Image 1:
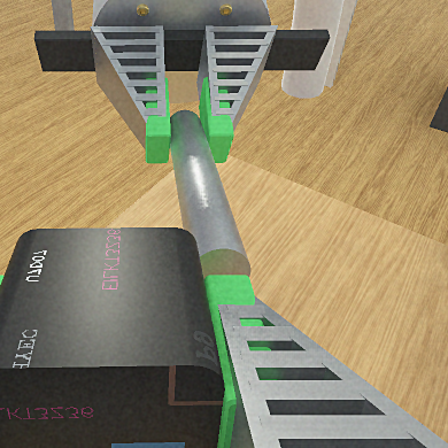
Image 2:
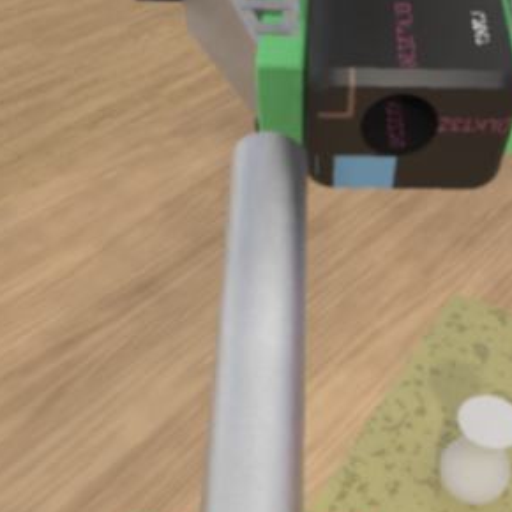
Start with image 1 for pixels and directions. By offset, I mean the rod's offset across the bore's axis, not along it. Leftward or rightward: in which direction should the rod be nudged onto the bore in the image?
Leftward
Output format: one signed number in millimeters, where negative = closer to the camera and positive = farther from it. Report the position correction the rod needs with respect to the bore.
-8.7
